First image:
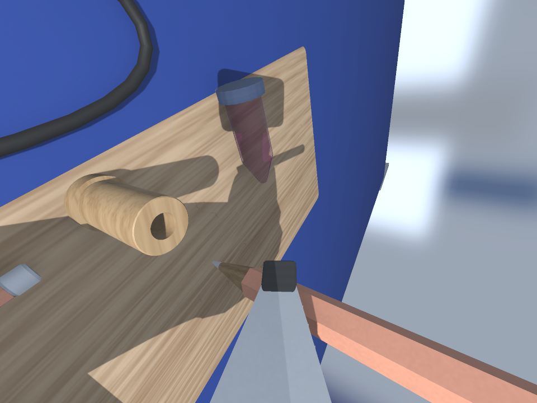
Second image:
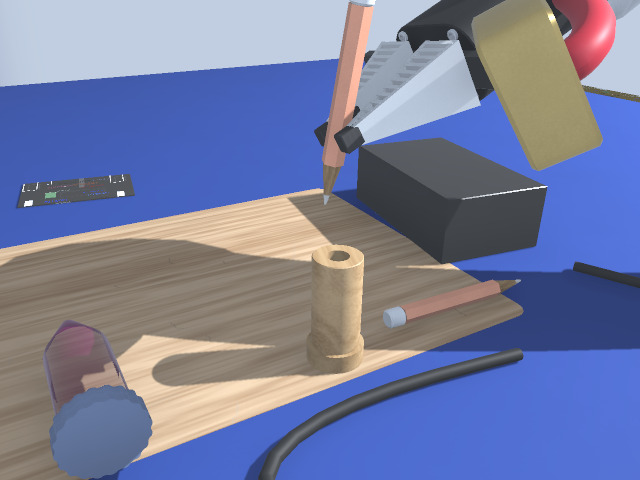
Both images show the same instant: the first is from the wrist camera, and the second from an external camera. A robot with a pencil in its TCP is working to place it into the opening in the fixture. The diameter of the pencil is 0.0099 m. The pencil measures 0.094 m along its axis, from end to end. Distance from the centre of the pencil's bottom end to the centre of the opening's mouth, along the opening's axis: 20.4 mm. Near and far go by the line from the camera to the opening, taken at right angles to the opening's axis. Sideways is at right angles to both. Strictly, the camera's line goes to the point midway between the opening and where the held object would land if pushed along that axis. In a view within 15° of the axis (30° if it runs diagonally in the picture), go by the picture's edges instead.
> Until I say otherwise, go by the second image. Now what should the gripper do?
Tilt the pencil's back end 8° left and 4° away from the camera, pivoting on its leading end. Move the pencil 6.3 mm right and 10.2 mm toward the camera. Then push it straight in.
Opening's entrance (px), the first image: (164, 226)
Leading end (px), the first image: (213, 262)
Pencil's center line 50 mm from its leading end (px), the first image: (345, 327)
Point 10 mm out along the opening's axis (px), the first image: (180, 232)
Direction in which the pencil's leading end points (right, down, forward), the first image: [-0.76, -0.13, 0.64]
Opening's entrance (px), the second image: (337, 255)
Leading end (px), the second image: (325, 204)
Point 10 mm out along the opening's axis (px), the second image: (338, 235)
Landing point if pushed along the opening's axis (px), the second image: (324, 245)
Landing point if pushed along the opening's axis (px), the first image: (177, 246)
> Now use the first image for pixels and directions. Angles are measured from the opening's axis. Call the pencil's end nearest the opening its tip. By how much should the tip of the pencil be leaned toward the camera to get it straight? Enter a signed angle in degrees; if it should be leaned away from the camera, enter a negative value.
9°
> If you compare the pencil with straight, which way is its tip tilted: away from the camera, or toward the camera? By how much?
Away from the camera, 9 degrees
